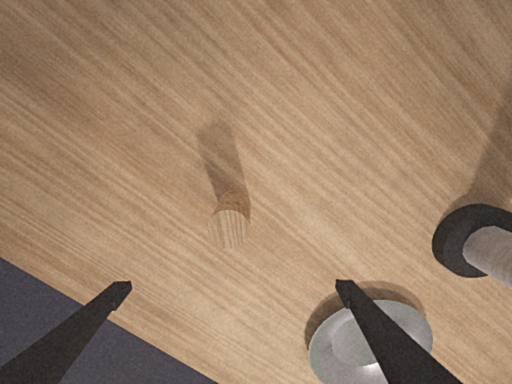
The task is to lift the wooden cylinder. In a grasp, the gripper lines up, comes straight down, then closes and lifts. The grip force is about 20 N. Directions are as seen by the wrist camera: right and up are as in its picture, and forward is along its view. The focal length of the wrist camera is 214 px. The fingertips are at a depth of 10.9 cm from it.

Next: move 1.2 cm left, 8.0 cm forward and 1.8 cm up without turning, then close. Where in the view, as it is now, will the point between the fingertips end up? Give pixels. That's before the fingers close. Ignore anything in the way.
[229, 224]

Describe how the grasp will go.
It's held firmly, and lifts cleanly.

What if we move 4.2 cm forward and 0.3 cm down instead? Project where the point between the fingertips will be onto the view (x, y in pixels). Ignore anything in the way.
[240, 262]

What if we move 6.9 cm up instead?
[234, 148]

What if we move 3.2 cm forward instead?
[239, 262]

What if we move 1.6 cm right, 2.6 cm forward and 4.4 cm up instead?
[263, 196]

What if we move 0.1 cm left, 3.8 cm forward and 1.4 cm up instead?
[237, 239]

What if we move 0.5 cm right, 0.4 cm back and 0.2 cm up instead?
[242, 283]

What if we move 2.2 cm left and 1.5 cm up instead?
[191, 254]

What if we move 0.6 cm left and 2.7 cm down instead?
[221, 337]
